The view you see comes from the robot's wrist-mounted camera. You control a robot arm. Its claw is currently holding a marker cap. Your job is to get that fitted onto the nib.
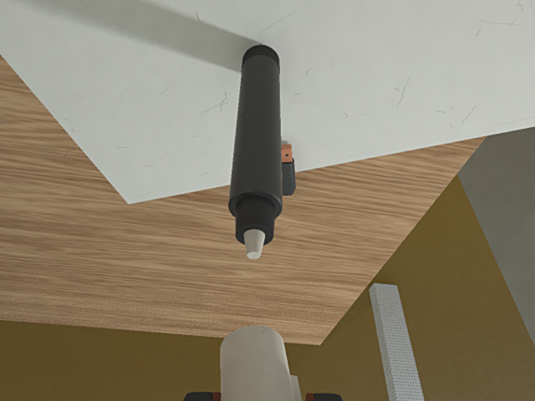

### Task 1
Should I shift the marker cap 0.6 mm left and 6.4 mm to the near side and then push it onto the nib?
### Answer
No. Tilt the marker cap's back end 6° left and 20° to the far side, pivoting on its leading end. Then make that move, and slide it straight on.
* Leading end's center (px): (252,347)
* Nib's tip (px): (253,255)
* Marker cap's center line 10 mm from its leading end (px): (255,377)
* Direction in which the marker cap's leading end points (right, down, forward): [-0.12, -0.48, 0.87]
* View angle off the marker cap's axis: 50°
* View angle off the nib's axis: 57°
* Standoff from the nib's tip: 27.9 mm
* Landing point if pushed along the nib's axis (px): (255,265)
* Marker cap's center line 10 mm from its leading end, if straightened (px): (251,383)
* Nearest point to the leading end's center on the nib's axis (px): (250,339)
